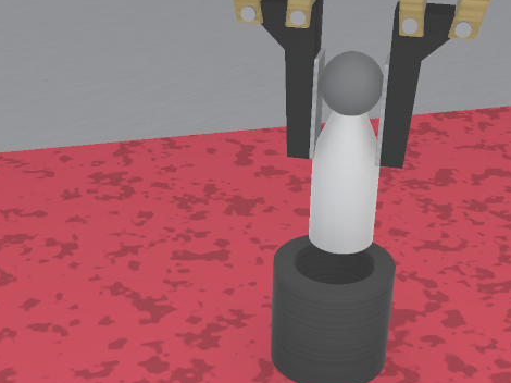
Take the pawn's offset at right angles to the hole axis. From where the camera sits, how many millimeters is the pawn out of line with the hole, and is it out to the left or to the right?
1.6 mm, to the right
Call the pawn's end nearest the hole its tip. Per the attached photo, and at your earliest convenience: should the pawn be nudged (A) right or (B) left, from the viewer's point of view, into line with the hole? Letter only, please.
B
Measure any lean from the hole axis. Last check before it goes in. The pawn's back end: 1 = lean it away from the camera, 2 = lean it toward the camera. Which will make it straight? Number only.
1
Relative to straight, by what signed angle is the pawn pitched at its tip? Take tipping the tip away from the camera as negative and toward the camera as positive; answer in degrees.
-2°
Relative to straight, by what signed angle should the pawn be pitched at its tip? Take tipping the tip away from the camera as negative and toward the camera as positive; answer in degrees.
+2°
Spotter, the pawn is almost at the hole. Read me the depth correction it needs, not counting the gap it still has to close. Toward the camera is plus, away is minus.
+13.7 mm
